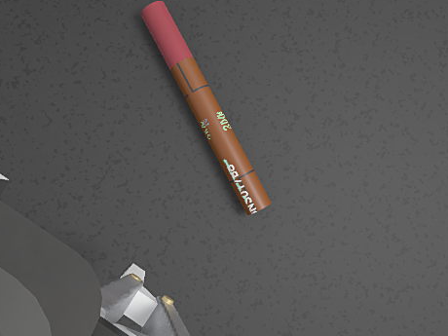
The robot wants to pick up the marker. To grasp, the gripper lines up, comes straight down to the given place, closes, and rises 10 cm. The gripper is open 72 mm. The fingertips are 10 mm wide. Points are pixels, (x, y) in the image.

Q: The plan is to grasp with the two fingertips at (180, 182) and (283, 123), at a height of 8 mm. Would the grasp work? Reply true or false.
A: true
